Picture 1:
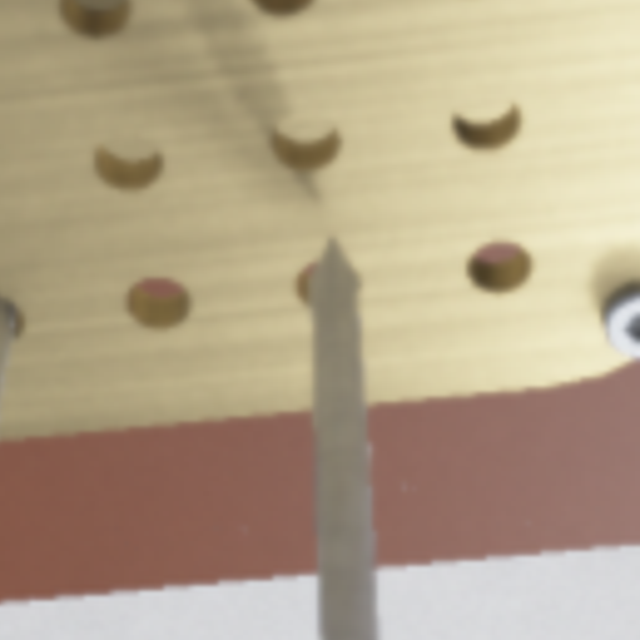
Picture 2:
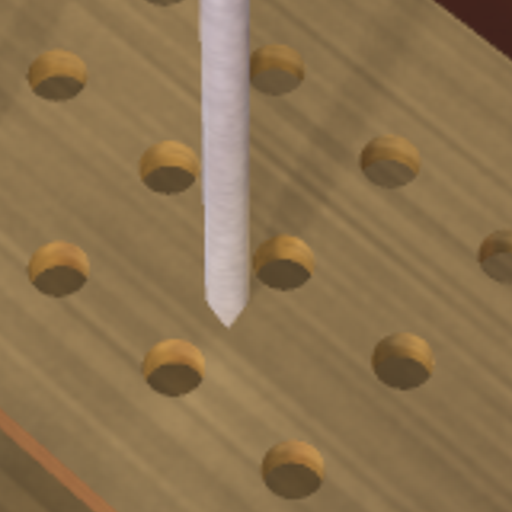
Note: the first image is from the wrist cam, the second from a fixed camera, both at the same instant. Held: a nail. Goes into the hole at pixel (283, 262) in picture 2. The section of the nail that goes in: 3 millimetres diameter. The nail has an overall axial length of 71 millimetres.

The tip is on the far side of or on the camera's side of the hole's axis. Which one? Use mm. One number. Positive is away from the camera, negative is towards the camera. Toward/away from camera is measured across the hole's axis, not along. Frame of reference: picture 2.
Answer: -5.5
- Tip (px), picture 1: (332, 238)
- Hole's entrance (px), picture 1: (306, 142)
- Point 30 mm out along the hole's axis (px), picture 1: (311, 475)
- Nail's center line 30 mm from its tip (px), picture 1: (347, 587)
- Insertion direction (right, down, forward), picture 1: [0.01, -0.56, 0.83]
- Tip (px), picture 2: (227, 324)
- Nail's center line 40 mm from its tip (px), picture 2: (225, 22)
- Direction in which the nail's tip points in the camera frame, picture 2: [0.01, 0.57, 0.82]
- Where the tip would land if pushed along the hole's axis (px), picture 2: (227, 332)
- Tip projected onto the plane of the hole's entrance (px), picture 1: (332, 227)
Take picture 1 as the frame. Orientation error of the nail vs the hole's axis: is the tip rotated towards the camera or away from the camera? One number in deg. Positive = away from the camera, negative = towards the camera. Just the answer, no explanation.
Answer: 0
